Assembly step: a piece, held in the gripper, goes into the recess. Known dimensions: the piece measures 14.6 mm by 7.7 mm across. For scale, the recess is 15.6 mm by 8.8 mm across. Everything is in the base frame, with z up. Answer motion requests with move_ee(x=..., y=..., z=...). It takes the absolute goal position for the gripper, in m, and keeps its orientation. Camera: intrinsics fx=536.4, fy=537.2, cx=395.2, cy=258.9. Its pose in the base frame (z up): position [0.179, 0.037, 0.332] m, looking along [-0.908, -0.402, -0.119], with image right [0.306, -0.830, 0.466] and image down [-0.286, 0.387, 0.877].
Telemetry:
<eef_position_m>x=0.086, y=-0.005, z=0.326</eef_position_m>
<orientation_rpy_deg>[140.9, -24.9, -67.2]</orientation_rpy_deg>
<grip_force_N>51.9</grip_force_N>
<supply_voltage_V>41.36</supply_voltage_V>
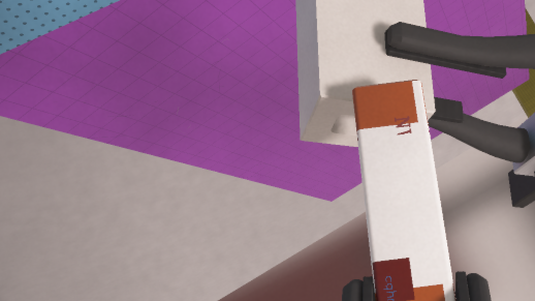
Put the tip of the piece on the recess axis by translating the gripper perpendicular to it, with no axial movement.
move_ee(x=0.070, y=-0.005, z=0.326)
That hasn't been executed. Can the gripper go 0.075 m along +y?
move_ee(x=0.086, y=0.070, z=0.326)
